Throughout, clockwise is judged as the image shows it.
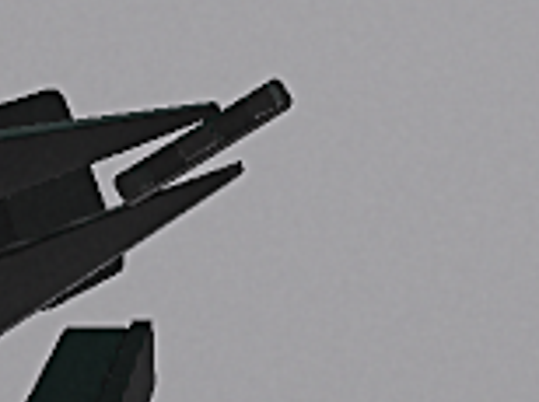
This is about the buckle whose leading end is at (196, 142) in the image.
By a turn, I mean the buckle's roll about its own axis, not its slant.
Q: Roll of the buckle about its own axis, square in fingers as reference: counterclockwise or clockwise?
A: Counterclockwise
